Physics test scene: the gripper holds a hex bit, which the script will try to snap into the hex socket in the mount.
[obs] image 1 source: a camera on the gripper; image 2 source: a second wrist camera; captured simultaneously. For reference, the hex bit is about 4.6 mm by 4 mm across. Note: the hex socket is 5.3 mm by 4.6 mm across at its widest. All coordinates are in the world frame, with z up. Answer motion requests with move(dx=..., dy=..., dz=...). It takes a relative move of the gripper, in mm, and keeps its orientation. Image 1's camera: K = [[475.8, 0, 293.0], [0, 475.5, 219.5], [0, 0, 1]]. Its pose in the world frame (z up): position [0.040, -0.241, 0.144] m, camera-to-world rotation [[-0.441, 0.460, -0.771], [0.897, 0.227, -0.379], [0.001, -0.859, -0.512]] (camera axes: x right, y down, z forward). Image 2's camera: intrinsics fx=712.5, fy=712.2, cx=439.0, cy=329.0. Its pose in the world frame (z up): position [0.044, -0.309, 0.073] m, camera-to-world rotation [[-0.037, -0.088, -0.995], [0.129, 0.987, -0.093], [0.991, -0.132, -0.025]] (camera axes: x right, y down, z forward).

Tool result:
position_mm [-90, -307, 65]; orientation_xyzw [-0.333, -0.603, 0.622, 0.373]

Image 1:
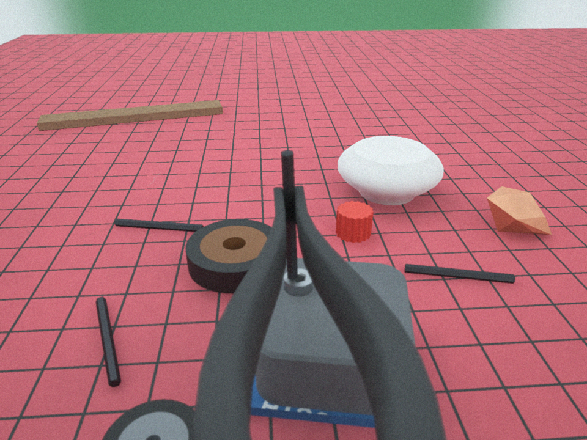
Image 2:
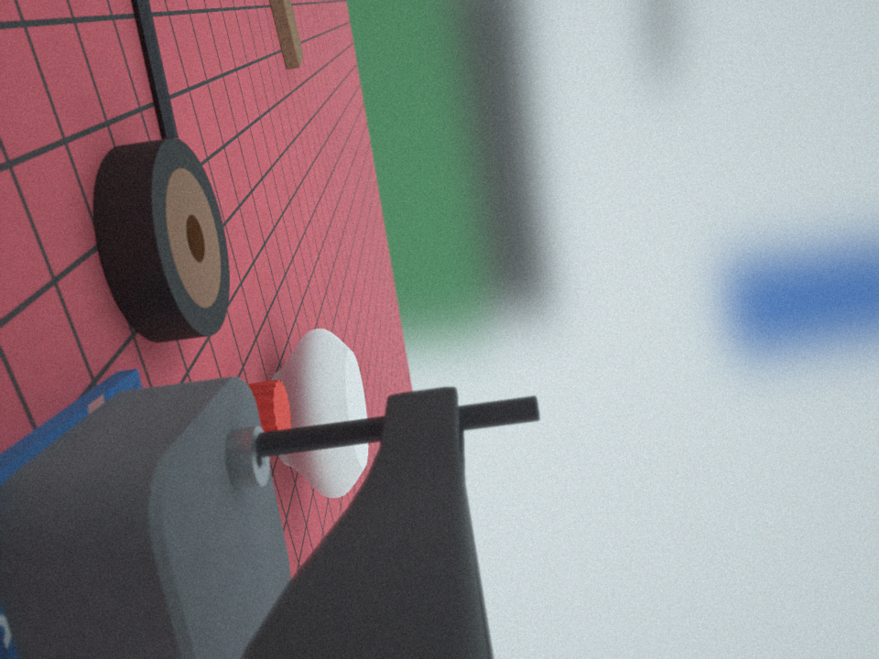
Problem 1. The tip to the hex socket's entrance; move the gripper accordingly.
move(dx=-1, dy=2, dz=0)
